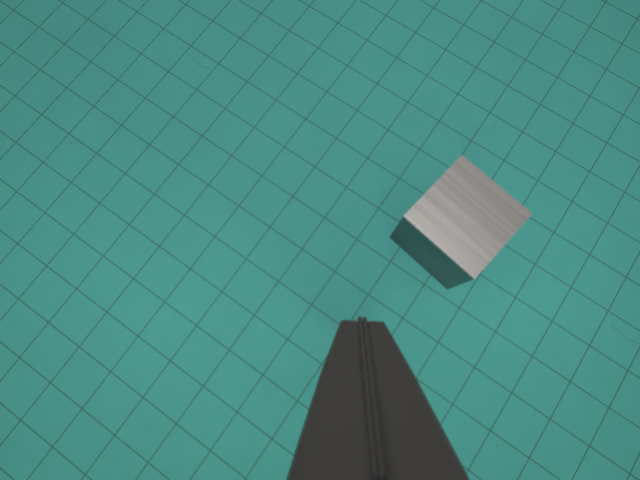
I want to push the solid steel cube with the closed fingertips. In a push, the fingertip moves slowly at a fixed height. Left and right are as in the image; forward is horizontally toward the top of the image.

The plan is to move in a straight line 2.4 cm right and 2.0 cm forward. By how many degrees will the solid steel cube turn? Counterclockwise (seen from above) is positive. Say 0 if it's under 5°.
24

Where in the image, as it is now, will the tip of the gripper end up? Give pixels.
[449, 263]

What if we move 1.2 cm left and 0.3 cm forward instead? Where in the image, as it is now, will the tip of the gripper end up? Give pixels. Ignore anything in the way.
[313, 327]

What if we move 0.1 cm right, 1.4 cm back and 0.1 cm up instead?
[364, 396]
